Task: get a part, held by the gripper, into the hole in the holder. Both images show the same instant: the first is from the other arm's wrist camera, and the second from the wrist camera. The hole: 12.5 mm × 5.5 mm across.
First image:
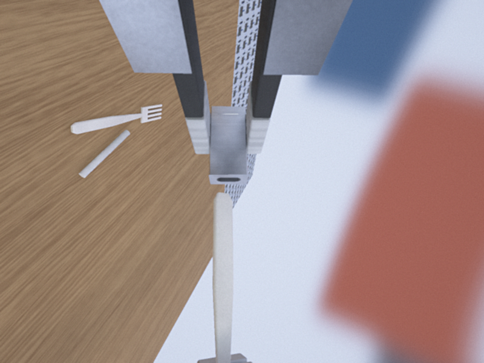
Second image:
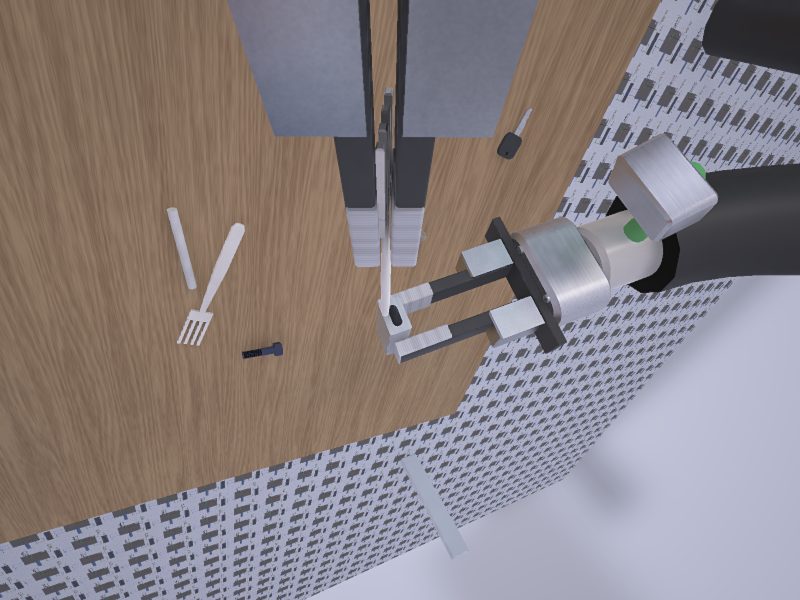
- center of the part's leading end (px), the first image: (223, 193)
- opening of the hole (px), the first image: (228, 179)
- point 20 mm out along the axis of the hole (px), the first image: (228, 217)
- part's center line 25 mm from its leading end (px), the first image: (223, 242)
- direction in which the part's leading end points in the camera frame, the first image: [-0.02, -0.95, 0.31]
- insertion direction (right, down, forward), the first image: [-0.02, -0.93, 0.37]
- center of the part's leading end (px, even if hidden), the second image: (386, 309)
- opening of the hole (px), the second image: (395, 315)
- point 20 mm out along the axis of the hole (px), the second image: (397, 301)
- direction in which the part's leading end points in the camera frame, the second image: [-0.02, 0.34, 0.94]
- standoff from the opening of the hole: 6 mm
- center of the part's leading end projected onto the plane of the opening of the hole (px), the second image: (385, 313)
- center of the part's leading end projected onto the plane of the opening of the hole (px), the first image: (223, 182)
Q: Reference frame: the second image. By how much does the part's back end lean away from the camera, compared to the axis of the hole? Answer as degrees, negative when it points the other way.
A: -2
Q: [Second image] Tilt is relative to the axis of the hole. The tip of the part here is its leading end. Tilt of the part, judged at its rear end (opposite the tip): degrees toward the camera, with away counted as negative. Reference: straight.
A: 2°
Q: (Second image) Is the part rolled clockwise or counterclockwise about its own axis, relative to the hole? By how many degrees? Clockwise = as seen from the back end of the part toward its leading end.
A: clockwise, 27 deg
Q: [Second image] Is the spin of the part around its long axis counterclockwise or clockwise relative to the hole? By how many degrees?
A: clockwise, 27 deg
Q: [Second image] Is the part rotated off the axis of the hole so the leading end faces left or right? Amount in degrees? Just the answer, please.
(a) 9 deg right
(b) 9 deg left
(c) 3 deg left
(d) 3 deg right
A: d
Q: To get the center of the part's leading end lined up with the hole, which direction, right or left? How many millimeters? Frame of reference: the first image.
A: right, 3 mm
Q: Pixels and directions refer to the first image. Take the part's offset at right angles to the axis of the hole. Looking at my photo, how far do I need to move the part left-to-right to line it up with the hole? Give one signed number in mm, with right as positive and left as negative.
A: +3 mm
